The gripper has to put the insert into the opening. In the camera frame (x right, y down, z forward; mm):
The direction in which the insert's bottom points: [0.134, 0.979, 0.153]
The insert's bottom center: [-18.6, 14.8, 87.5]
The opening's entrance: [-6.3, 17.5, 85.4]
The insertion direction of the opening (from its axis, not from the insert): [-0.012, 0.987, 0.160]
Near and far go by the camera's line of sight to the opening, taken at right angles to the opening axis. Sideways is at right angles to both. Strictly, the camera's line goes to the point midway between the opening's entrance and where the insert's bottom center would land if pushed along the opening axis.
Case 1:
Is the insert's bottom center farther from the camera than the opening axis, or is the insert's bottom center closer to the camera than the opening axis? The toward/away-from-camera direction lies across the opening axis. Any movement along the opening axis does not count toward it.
farther
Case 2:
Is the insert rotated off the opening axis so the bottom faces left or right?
right
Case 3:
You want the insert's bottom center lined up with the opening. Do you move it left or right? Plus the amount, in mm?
right, 12 mm
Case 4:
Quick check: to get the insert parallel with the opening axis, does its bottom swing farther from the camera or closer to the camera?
farther
